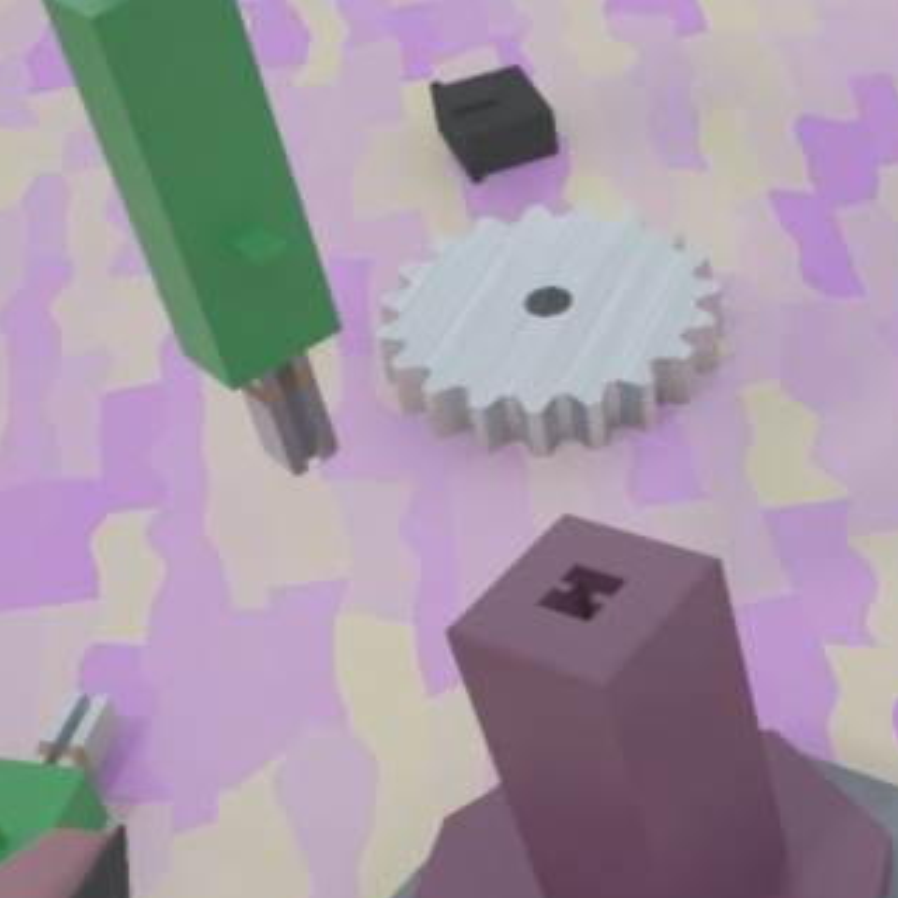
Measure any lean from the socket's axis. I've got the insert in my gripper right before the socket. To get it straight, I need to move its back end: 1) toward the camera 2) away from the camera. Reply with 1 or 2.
2
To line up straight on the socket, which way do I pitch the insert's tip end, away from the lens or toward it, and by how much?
Toward the lens, 2°
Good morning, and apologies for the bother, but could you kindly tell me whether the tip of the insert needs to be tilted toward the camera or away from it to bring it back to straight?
Toward
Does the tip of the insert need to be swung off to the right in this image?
Yes.
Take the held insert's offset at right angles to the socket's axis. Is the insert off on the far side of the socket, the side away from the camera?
Yes
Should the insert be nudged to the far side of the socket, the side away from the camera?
No
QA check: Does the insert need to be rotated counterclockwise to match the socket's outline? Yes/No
Yes
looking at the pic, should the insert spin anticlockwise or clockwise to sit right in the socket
anticlockwise
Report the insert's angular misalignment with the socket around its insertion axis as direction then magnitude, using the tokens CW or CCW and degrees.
CW 14
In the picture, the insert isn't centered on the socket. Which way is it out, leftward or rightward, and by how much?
Leftward, 20.2 mm
